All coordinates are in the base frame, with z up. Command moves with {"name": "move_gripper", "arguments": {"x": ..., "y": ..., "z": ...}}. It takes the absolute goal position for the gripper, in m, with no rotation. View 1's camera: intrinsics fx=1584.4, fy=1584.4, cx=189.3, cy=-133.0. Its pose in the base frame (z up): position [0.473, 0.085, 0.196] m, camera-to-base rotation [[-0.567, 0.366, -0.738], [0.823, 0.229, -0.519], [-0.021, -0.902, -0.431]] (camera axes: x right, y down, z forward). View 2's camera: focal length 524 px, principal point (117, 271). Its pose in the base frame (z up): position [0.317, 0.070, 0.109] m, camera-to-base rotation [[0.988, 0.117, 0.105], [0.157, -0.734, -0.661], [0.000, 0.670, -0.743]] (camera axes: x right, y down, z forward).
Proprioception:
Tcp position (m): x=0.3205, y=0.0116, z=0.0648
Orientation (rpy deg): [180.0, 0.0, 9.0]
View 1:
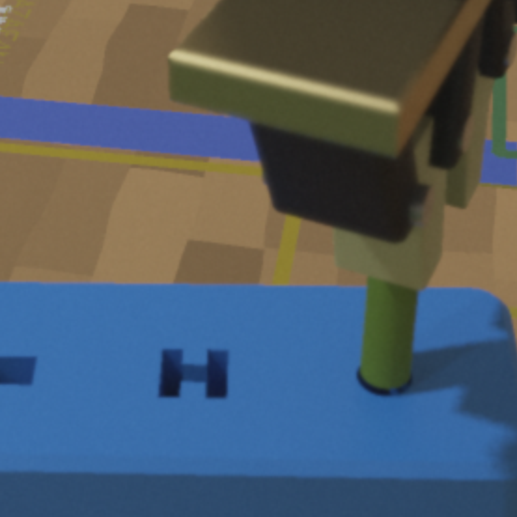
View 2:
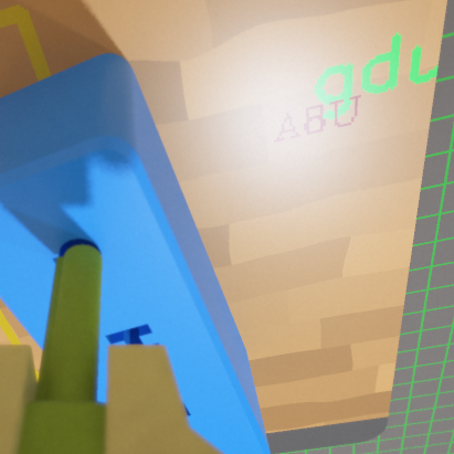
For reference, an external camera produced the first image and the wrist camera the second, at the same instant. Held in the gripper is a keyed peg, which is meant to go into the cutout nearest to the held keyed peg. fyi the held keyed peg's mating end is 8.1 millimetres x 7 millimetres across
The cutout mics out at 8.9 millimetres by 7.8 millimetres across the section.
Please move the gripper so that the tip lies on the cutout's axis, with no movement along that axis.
{"name": "move_gripper", "arguments": {"x": 0.3199, "y": 0.0112, "z": 0.0648}}

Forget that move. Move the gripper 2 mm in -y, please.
{"name": "move_gripper", "arguments": {"x": 0.3205, "y": 0.0096, "z": 0.0648}}
